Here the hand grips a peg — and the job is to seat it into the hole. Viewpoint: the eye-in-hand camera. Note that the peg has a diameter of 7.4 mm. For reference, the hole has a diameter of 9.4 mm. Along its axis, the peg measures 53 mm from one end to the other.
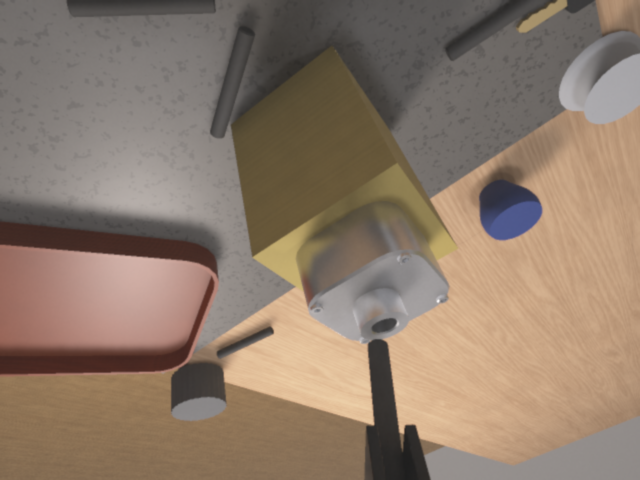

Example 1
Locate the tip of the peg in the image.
(377, 344)

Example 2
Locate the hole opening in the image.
(384, 326)

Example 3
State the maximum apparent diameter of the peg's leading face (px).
17 px

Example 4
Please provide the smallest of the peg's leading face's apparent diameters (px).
11 px

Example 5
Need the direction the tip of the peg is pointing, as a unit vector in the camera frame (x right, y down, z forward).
[0.01, -0.63, 0.77]

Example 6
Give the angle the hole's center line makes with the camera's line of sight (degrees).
63°

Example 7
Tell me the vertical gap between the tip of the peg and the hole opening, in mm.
2 mm

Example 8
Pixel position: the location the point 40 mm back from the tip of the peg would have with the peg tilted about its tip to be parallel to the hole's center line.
(419, 464)

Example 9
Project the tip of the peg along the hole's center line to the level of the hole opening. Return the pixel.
(375, 338)

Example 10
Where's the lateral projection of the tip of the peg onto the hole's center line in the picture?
(387, 332)

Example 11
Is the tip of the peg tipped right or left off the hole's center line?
Right

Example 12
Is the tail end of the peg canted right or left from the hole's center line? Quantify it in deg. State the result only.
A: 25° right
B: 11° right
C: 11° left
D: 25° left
C

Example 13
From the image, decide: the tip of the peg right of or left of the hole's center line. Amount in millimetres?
Left, 4 mm

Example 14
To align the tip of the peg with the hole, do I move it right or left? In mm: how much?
Right, 4 mm

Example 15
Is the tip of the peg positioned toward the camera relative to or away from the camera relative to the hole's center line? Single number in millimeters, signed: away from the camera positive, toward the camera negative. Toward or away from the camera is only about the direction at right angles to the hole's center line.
6

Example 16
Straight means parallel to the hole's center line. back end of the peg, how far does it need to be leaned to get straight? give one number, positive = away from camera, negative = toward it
+12°

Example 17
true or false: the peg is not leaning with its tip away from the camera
false
